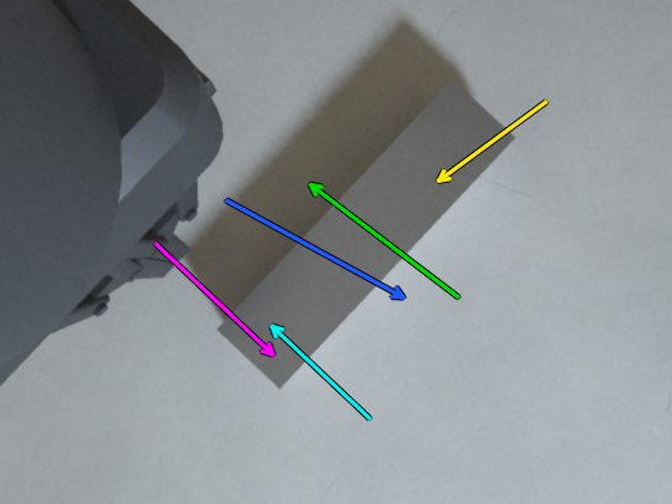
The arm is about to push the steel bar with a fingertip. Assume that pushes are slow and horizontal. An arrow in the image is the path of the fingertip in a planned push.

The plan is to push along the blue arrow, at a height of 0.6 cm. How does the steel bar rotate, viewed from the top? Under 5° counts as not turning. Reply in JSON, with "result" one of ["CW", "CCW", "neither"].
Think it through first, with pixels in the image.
The push goes from [226, 200] to [402, 297].
In the image, it goes mostly right.
The center of mass is at [364, 236].
The push's line passes below the center of mass.
Pushing right, below the center of mass, turns it counterclockwise.
Answer: {"result": "CCW"}
